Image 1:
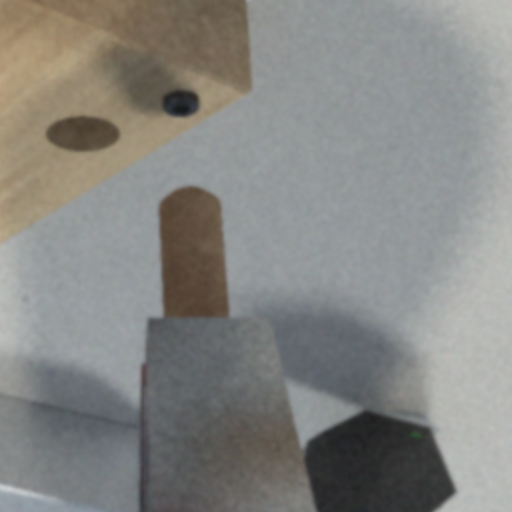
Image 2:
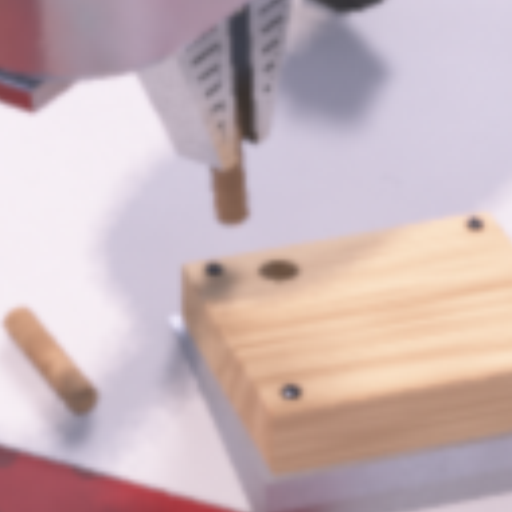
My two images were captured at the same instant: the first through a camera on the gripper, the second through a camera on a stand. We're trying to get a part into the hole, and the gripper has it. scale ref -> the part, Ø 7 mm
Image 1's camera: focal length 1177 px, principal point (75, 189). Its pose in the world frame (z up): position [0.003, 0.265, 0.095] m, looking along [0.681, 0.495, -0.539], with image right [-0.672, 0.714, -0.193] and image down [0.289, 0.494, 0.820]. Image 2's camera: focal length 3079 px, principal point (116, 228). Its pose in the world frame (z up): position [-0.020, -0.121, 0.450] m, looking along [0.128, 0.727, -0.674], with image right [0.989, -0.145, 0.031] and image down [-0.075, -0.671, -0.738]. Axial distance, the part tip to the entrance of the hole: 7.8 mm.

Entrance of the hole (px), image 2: (279, 270)
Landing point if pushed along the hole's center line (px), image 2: (233, 252)
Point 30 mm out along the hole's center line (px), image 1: (81, 387)
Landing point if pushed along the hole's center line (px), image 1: (186, 136)
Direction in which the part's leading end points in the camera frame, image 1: [0.00, -0.85, 0.53]
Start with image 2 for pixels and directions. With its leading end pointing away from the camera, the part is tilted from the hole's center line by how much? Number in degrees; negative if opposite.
5
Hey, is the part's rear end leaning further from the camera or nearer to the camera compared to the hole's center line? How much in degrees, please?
Nearer, 5°
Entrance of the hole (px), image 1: (82, 134)
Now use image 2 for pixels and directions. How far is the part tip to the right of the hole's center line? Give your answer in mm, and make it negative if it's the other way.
-9.4
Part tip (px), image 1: (189, 196)
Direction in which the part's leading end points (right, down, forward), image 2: [0.11, 0.82, 0.56]
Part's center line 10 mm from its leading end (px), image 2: (228, 180)
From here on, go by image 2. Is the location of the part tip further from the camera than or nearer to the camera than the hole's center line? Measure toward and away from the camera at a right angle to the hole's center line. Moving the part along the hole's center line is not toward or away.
Further
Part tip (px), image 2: (232, 220)
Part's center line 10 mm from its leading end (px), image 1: (193, 275)
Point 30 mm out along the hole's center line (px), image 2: (278, 143)
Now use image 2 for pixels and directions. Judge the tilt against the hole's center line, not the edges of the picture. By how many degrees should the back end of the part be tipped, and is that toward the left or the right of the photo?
4°, toward the right.
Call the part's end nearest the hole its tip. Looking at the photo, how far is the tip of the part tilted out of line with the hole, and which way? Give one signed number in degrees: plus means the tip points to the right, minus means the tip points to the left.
4°
